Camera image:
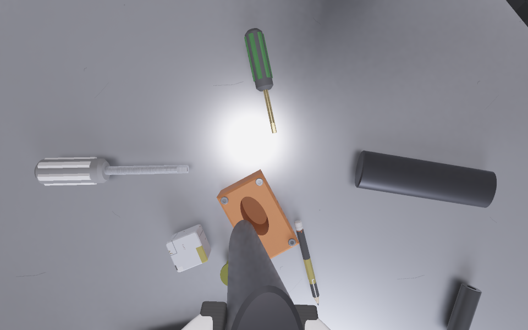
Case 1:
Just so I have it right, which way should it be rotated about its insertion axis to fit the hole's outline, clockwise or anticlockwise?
Anticlockwise

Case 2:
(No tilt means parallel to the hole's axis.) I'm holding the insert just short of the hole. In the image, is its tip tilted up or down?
Down

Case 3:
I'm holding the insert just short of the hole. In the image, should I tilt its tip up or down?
Up

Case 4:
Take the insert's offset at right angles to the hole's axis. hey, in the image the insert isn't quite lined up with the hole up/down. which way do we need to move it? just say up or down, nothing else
up

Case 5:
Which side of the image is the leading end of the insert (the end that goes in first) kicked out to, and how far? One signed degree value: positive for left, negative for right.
4°

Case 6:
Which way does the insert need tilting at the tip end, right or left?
Right

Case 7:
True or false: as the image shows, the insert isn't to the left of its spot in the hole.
False

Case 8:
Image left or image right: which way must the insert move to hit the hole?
Image right

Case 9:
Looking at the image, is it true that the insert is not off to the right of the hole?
Yes
